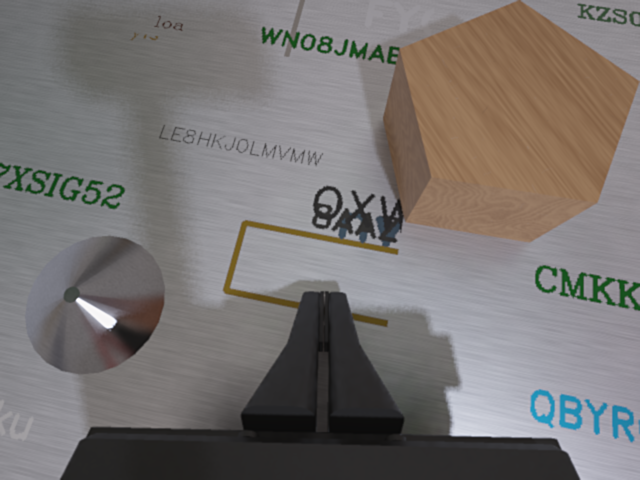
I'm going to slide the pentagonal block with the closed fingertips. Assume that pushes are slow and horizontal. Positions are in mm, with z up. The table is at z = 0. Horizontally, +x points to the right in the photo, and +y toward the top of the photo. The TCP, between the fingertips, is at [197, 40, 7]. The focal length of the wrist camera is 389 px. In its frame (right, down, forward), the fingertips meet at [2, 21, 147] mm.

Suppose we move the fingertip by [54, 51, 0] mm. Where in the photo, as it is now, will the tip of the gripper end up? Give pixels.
[453, 173]

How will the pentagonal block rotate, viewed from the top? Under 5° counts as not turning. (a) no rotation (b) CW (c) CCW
a

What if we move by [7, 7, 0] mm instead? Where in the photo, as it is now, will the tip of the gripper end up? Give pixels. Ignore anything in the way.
[343, 277]

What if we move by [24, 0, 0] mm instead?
[387, 295]
